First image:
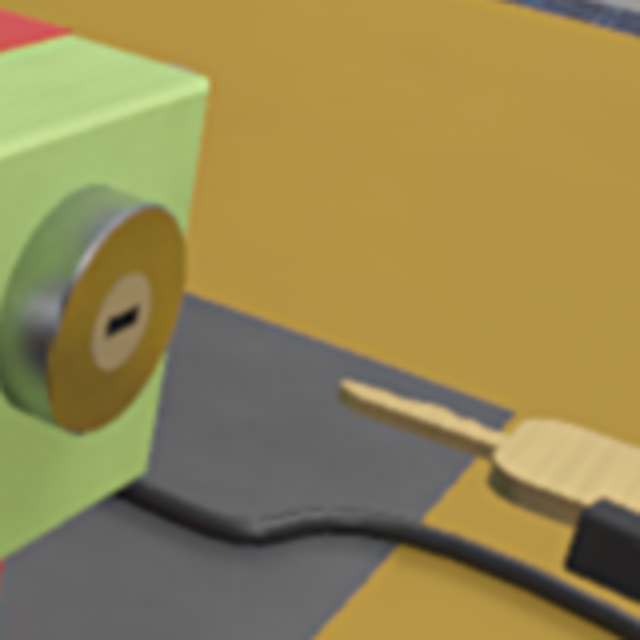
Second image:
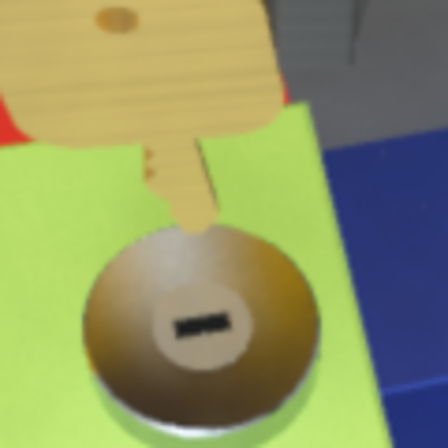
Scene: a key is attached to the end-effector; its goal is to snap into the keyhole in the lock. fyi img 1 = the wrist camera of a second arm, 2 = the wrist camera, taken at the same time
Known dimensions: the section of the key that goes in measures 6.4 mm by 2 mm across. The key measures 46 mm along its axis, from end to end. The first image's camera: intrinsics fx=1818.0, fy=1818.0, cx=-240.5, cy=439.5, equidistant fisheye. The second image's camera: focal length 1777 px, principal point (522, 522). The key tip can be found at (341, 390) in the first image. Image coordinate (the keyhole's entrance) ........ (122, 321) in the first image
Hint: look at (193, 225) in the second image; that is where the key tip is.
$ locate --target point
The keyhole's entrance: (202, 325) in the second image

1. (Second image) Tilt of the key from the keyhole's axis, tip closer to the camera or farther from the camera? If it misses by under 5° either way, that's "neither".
neither

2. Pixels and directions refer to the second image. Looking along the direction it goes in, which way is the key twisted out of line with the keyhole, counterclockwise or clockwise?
It's twisted 8° clockwise out of line.

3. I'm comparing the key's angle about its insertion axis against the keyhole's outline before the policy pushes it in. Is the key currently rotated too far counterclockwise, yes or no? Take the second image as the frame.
No.

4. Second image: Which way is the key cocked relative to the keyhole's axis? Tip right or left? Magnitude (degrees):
Right, 7°

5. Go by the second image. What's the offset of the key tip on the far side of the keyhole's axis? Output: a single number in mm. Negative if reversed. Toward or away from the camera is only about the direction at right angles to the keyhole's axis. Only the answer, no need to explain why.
-2.6

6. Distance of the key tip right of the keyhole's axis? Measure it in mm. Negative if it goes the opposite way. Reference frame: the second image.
+0.1
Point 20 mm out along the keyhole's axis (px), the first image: (262, 379)
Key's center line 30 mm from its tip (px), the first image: (586, 478)
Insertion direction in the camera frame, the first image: [-0.72, -0.37, 0.59]
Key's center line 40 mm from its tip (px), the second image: (119, 13)
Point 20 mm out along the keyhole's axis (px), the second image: (195, 248)
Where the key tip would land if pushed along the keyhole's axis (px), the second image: (204, 343)
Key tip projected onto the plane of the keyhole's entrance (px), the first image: (125, 302)

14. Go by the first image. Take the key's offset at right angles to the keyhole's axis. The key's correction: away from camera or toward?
Away from the camera.

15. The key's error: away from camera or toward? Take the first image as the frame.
Toward the camera.

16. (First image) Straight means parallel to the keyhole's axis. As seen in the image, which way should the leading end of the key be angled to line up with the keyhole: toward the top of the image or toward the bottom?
top

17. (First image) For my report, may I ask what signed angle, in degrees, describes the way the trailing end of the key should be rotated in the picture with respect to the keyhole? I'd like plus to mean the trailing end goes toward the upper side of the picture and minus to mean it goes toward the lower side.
-3°
